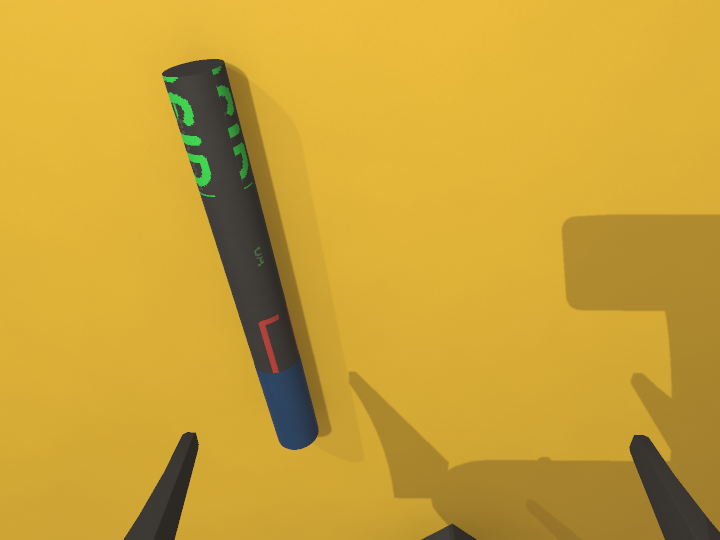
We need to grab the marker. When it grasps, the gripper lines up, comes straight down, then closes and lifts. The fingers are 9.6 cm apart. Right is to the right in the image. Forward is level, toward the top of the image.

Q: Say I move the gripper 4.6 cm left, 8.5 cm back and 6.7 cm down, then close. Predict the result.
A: The fingers miss it, and close on air.
